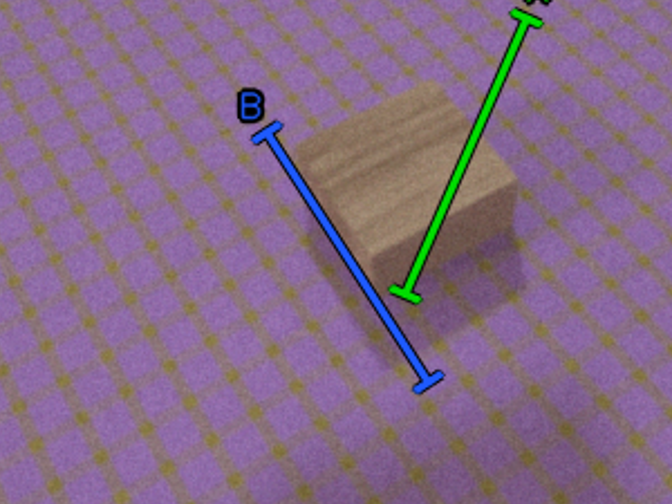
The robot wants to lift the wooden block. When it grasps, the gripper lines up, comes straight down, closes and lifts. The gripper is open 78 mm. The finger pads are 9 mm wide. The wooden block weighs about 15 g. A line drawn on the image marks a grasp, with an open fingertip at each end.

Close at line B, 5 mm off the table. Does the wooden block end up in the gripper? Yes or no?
Yes
